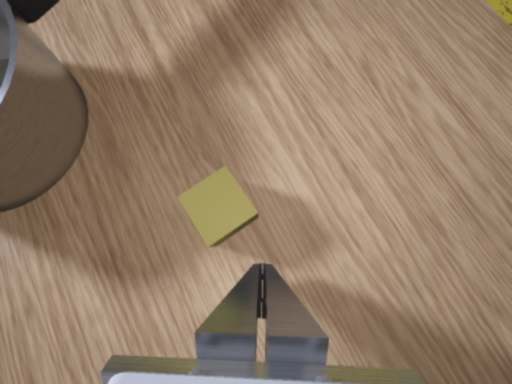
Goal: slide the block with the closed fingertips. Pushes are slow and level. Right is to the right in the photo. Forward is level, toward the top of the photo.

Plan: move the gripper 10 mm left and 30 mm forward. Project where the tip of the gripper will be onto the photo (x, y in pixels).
(244, 216)

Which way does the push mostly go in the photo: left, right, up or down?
up

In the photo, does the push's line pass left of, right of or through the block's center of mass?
Right of it

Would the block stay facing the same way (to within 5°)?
No.
